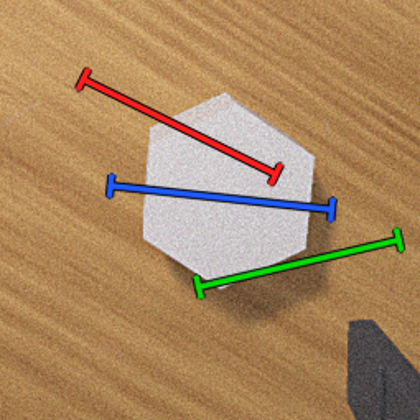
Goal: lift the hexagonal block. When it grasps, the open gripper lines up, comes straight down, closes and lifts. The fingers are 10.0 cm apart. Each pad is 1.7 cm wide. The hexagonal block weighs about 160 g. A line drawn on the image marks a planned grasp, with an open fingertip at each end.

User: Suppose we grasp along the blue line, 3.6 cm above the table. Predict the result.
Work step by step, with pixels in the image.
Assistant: Open fingertips: (110, 185) and (331, 209)
Way in: clear.
The fingers overlap it by 0.3 cm from their tips.
Width at the pads: 7.2 cm
Once gripped, the pads press on it head-on.
Weight: about 160 g
Center of mass: (222, 184), 0.2 cm horizontally from the middle of where it's gripped
The pads can hold that.
Answer: It's held firmly, and lifts cleanly.
